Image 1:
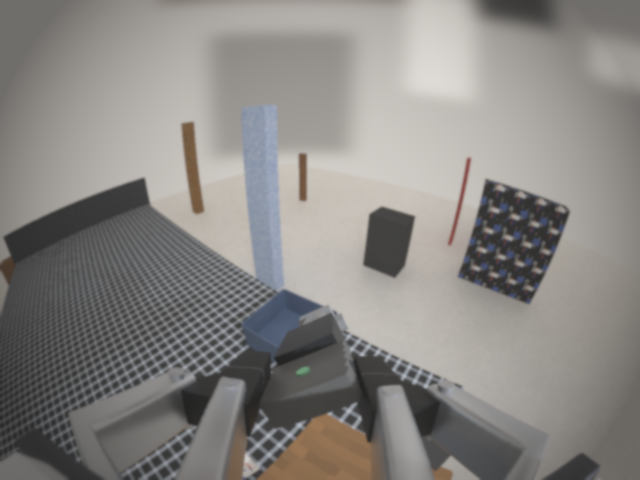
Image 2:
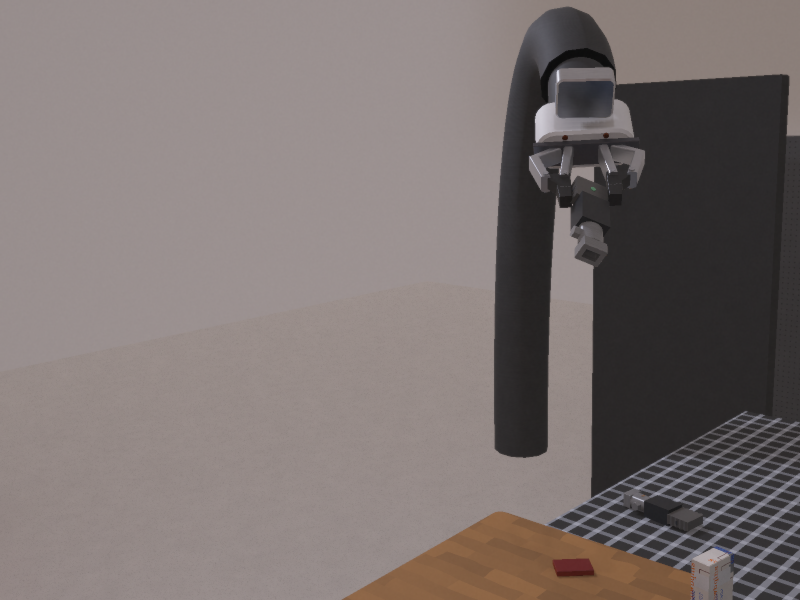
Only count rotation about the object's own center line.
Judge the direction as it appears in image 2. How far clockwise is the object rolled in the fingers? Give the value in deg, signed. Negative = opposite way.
28.4

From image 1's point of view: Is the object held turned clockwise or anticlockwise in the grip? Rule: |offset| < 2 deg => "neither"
Anticlockwise
